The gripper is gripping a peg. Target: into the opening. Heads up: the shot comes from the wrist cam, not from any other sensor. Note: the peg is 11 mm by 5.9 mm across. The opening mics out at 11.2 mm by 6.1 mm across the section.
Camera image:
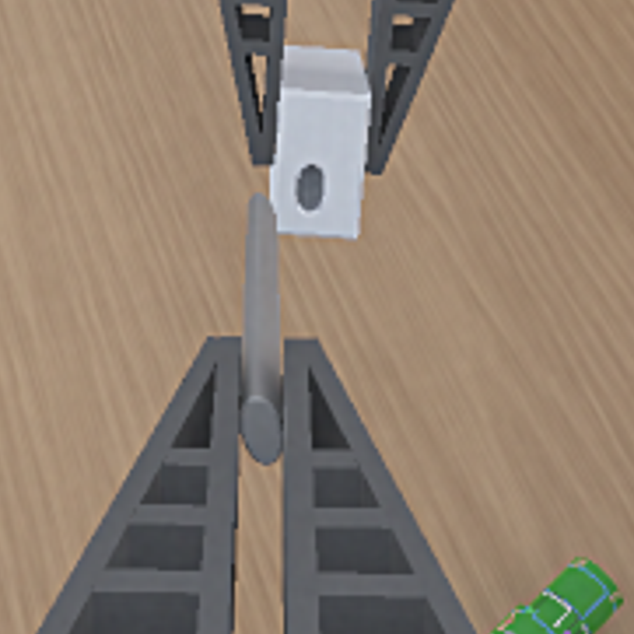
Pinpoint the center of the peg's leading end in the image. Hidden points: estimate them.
x=262, y=217

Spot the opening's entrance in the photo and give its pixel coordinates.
x=310, y=189

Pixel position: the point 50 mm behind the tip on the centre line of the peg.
x=261, y=317

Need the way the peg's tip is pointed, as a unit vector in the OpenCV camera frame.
[0.01, -0.27, 0.96]

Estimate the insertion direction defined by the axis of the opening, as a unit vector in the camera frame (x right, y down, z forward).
[0.01, -0.26, 0.97]

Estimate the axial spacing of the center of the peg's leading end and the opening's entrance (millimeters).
26 mm

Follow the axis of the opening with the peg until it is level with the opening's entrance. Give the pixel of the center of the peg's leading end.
x=262, y=178

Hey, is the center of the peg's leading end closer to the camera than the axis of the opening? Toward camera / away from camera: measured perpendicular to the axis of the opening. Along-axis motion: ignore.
yes

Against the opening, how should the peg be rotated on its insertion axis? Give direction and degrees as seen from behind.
Clockwise 16°

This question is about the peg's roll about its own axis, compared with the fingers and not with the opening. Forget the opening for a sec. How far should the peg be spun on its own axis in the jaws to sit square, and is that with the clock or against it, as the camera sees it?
12 degrees with the clock

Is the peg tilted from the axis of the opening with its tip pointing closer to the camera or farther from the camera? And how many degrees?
0°
